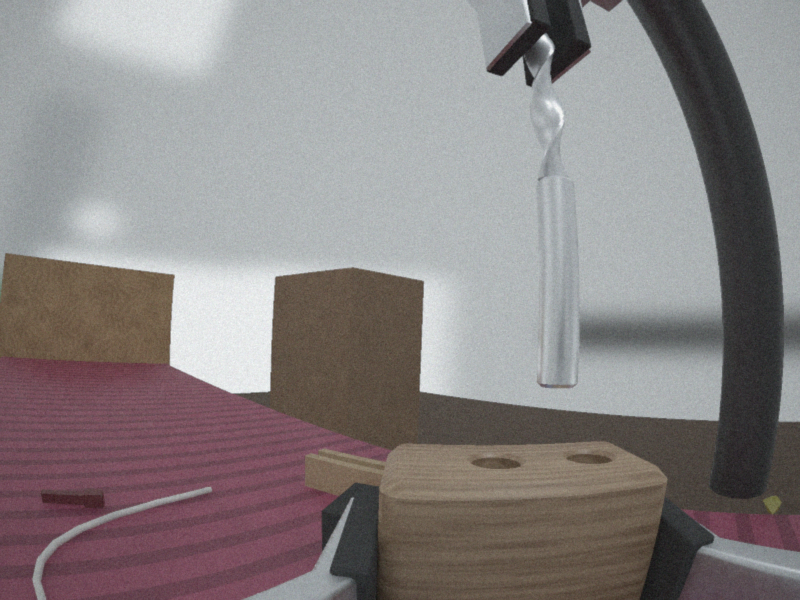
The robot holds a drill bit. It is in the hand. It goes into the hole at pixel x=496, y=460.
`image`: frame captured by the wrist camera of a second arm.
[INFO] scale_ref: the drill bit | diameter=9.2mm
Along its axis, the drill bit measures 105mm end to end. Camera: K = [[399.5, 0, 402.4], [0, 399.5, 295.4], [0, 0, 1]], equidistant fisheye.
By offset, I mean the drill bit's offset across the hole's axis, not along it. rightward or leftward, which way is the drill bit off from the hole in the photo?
rightward
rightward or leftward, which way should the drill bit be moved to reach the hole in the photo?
leftward
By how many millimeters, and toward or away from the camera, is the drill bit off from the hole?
16.3 mm away from the camera.
